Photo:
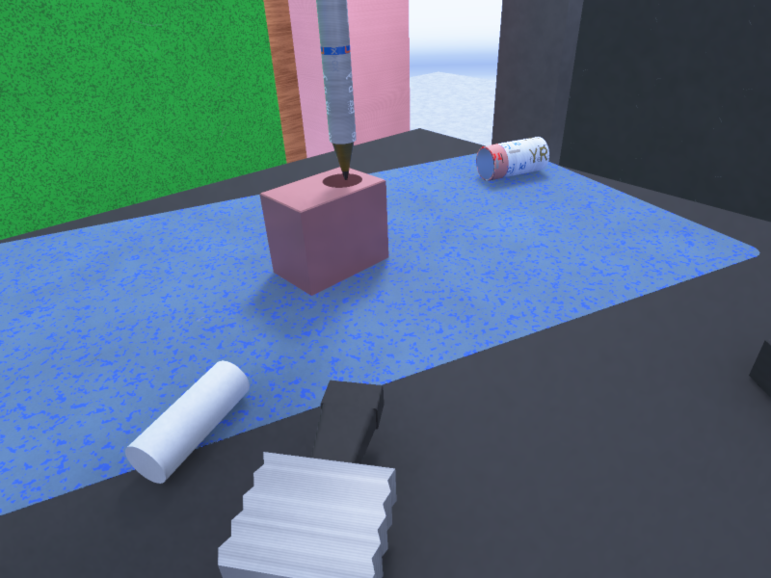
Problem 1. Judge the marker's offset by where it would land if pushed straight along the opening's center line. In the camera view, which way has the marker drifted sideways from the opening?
To the right
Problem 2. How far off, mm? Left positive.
-2.0 mm
